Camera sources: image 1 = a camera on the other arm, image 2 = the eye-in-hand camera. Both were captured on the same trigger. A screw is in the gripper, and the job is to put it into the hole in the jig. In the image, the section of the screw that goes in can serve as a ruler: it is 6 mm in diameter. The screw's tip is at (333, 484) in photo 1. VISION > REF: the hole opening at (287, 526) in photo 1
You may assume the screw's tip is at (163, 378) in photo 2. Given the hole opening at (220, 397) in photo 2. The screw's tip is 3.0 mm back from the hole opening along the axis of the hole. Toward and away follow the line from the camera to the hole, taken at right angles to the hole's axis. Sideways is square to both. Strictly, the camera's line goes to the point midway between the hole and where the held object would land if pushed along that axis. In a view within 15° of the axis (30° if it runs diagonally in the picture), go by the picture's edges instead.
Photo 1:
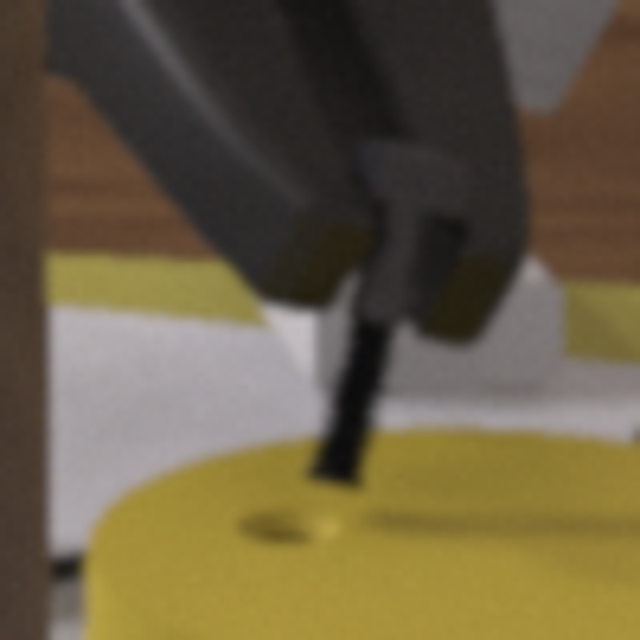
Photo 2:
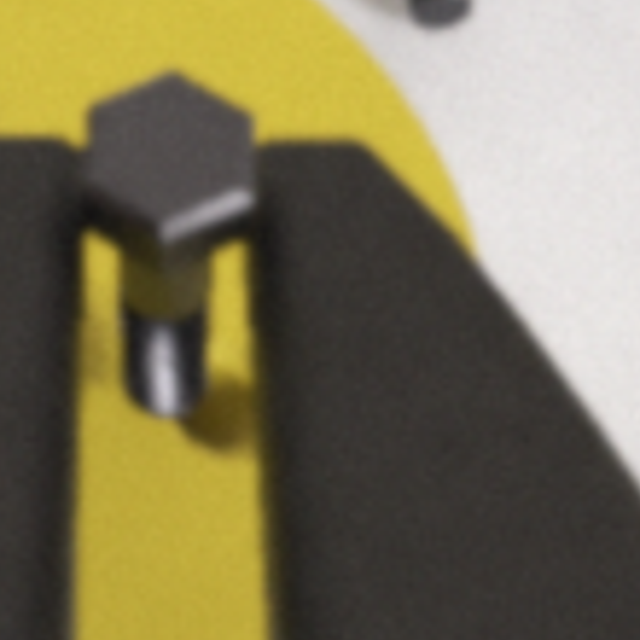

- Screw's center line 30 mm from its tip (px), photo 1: (414, 169)
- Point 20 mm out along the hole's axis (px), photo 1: (296, 314)
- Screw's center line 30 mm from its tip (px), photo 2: (168, 163)
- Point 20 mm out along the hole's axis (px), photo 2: (325, 241)
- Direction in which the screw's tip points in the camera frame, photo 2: [-0.09, 0.61, 0.79]
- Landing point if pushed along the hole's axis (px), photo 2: (149, 400)
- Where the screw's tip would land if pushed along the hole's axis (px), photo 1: (332, 516)
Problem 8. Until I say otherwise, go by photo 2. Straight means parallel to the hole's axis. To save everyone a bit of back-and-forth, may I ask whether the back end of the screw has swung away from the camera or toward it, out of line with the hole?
Toward
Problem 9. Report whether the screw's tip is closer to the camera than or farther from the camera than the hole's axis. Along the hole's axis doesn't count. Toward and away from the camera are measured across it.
Closer
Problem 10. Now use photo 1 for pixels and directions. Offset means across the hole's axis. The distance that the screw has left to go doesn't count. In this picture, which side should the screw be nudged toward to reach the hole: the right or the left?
It should be nudged toward the left.
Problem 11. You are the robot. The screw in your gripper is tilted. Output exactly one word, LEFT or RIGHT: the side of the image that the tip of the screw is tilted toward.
LEFT
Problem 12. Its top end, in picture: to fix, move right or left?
left
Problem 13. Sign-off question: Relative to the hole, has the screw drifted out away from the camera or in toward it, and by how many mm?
Out away from the camera, 3 mm
